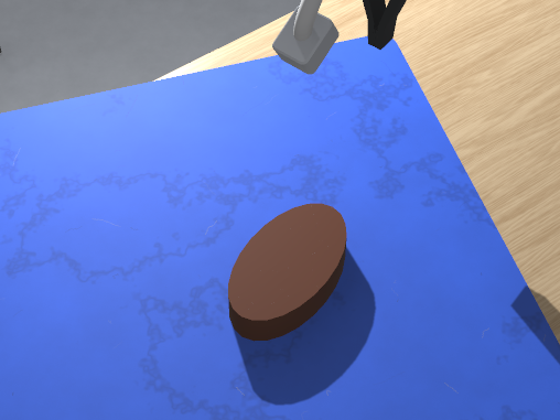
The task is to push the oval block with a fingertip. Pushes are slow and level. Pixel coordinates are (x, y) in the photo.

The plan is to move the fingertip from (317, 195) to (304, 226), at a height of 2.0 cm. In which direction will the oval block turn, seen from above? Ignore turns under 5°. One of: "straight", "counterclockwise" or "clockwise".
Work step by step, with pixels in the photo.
In the photo, it goes mostly down.
The center of mass is at (288, 270).
The push's line passes through the center of mass.
Pushing down, through the center of mass, slides it with almost no turn.
Answer: straight
